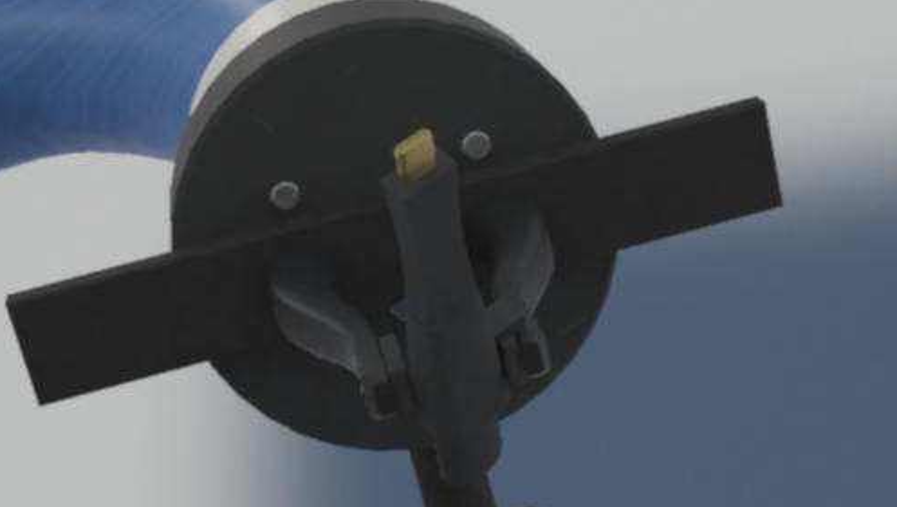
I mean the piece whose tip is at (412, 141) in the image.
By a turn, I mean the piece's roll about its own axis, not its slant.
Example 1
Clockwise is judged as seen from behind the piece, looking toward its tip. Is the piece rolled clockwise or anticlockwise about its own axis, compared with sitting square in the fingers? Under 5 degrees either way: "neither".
Clockwise
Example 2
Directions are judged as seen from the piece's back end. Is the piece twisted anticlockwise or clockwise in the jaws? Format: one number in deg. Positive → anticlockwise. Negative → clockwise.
-25
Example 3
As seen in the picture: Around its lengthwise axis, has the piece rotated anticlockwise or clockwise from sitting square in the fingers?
Anticlockwise
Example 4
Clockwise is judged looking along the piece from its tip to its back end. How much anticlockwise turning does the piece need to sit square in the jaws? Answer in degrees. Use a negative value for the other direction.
-25
